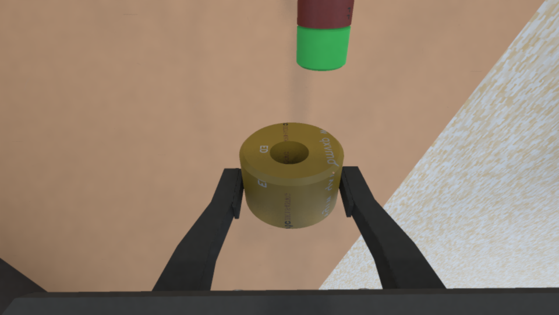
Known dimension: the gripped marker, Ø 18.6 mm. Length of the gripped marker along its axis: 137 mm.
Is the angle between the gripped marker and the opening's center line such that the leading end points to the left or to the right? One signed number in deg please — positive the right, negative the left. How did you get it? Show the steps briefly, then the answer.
Leading end at [320, 63]
10 mm back along its center line: [322, 35]
If it were straight, that would be at [322, 35]
The difference has a component of 0.0 px to the left
At about 2.84 px/mm, that's 0.0 / 2.84 = 0.0 mm
Its back end leans asin(0.0 / 10) = 0° that way
So: 0
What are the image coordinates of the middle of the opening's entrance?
[289, 151]
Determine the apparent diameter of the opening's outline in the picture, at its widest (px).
39
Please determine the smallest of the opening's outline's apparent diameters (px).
23
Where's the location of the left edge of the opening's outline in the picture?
[269, 151]
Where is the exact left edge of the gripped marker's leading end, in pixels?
[298, 63]
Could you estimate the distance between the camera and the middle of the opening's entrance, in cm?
12.2 cm
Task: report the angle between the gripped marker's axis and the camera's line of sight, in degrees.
73
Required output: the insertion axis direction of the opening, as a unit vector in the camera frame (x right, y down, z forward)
[0.02, 0.79, 0.61]
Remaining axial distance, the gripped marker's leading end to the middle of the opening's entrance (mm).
42.2 mm
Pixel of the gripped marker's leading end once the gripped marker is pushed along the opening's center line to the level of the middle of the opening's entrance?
[313, 153]
